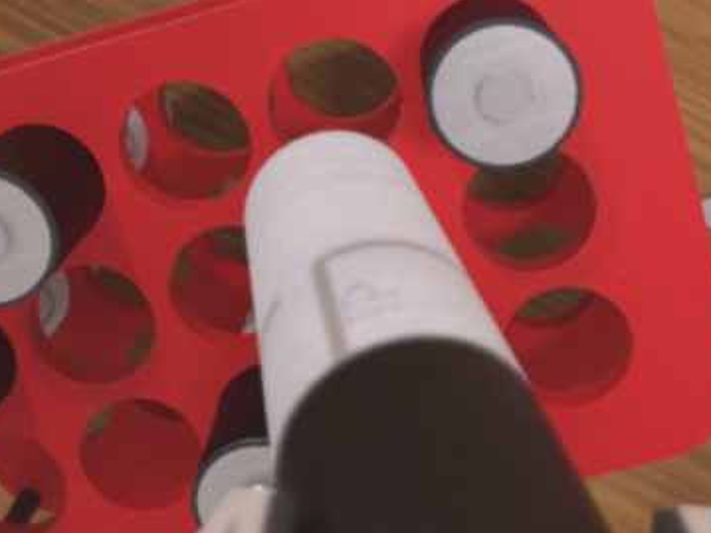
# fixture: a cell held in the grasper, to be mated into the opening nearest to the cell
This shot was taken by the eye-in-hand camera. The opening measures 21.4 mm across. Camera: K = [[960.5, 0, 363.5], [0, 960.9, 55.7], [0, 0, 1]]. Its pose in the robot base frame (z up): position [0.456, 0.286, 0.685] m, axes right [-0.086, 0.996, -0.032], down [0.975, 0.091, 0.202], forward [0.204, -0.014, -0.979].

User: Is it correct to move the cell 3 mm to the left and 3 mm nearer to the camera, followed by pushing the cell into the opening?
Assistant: Not yet. Swing the cell's back end 12 degrees to the left, pivoting on its leading end. Then make that move, and push it straight in.
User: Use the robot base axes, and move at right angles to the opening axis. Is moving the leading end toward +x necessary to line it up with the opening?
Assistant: No
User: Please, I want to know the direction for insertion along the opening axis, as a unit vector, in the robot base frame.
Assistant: [0.00, 0.00, -1.00]
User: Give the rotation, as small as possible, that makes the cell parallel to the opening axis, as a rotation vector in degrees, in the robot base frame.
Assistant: [12, -3, 0]
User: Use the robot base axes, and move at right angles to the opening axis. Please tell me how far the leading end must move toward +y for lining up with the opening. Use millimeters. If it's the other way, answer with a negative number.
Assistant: -2
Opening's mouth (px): (334, 105)
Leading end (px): (331, 212)
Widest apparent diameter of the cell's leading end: 174 px
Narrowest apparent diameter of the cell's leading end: 157 px
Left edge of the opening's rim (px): (267, 91)
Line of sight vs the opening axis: 15 degrees
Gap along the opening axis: 36 mm
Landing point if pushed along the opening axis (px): (346, 129)
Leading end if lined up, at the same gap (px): (315, 180)
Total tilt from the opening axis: 12 degrees
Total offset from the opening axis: 4 mm
